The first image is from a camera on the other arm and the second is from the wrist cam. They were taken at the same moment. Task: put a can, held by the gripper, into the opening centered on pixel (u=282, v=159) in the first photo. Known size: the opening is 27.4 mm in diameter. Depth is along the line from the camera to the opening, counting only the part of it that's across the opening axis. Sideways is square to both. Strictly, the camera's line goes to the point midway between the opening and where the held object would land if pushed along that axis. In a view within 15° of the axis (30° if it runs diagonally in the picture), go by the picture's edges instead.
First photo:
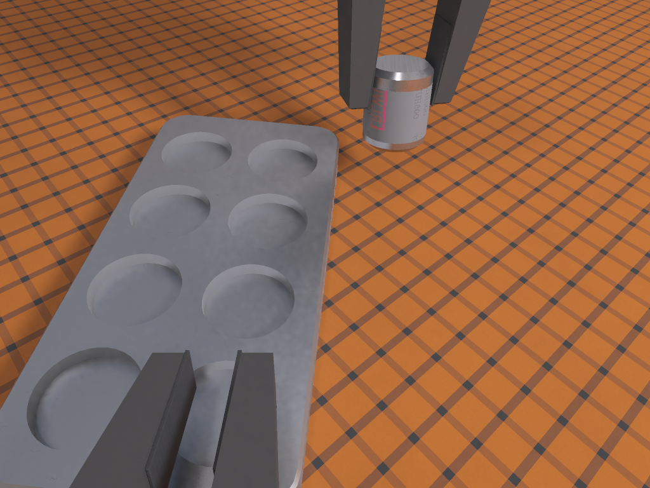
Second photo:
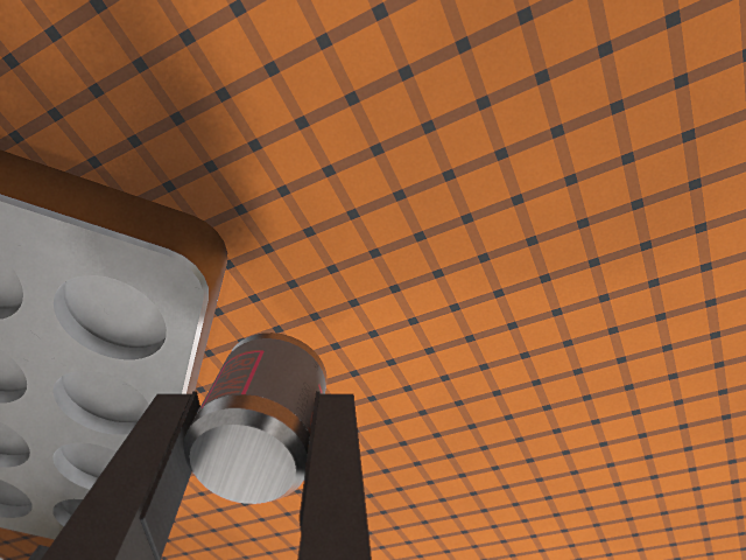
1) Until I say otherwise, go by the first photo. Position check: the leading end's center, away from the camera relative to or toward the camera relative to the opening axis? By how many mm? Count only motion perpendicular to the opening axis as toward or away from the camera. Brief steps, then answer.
The first photo: leading end at (393, 140), opening at (282, 159)
The second photo: leading end at (278, 371), opening at (110, 320)
Let g be the gap along the axis, d the offset away from the first photo's camera, and s the offset to the right in the first photo
s ≈ 42.7 mm
In the first photo it looks 7.1 mm out along the axis: 0.8 g + 0.6 d - 0.08 s = 7.1
In the second photo it looks -8.3 mm out along the axis: 0.76 g - 0.61 d - 0.23 s = -8.3
Solving: g = 7.8 mm, d = 7.2 mm
Answer: Away, 7.2 mm
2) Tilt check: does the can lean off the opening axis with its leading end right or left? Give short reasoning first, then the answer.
Leading end at (393, 140)
20 mm back along its center line: (397, 89)
If it were straight, that would be at (401, 93)
The difference has a component of 3.5 px left
At about 2.75 px/mm, that's 3.5 / 2.75 = 1.3 mm
Its back end leans asin(1.3 / 20) = 4° that way, so its leading end points right
Answer: Right
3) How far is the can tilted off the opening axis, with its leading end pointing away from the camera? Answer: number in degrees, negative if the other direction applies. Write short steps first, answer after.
Leading end at (393, 140)
20 mm back along its center line: (397, 89)
If it were straight, that would be at (401, 93)
The difference has a component of 4.4 px away from the camera
At about 1.41 px/mm, that's 4.4 / 1.41 = 3.1 mm
Its back end leans asin(3.1 / 20) = 9° that way, so its leading end points toward the camera
Answer: -9
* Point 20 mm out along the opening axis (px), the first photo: (281, 115)
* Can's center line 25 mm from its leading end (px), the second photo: (249, 447)
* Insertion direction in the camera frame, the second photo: [0.05, -0.59, 0.81]
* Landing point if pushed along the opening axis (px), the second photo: (284, 348)
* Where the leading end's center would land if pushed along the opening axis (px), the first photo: (390, 156)
